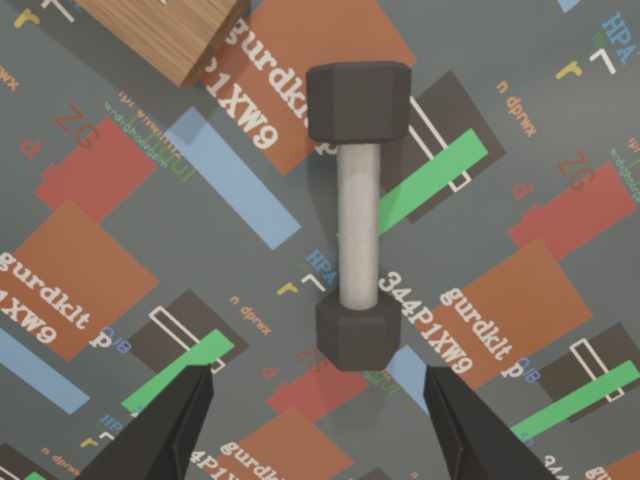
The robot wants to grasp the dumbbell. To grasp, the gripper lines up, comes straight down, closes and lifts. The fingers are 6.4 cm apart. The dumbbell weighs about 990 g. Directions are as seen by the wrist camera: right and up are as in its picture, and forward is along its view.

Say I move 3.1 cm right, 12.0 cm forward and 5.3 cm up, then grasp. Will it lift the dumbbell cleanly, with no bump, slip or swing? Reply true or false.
true

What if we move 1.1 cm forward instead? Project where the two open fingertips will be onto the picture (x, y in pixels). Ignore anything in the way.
(221, 366) and (415, 368)

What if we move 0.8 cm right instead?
(239, 378) and (451, 380)

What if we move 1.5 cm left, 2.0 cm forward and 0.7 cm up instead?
(187, 339) and (368, 340)

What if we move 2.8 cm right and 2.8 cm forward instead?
(308, 352) and (480, 353)
